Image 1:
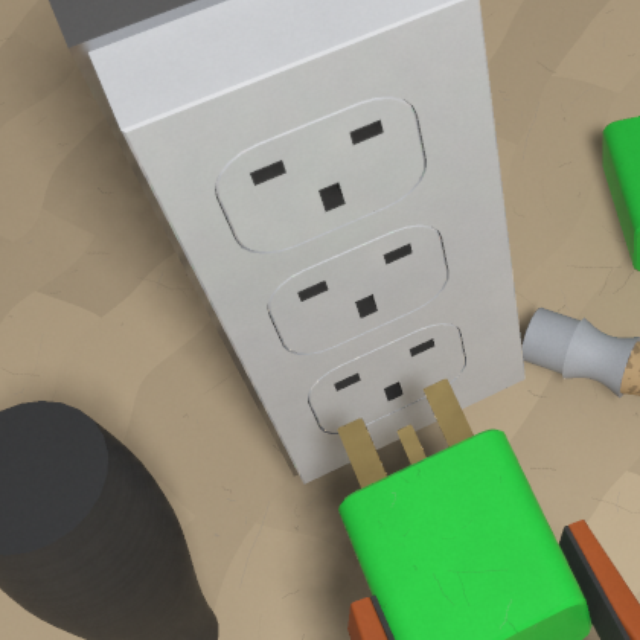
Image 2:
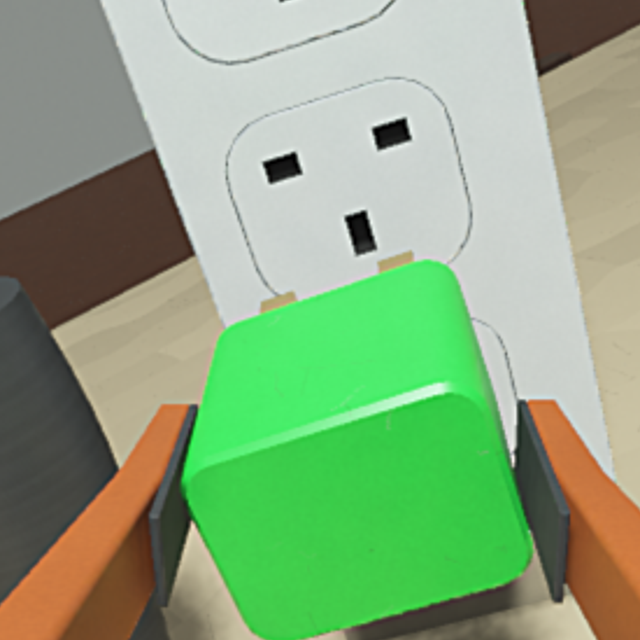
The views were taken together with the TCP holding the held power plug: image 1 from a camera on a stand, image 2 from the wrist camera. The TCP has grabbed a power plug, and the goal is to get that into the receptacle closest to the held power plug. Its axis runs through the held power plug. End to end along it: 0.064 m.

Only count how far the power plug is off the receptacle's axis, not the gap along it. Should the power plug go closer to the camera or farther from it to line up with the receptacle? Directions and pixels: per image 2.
Closer
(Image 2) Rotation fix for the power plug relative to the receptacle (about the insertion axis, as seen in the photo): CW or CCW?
CW
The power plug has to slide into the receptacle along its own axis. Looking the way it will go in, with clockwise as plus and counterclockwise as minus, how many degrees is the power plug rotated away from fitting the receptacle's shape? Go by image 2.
-3.3°
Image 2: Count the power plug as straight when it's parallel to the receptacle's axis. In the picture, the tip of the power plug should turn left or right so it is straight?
left
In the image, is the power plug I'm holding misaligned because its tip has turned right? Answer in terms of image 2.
Yes
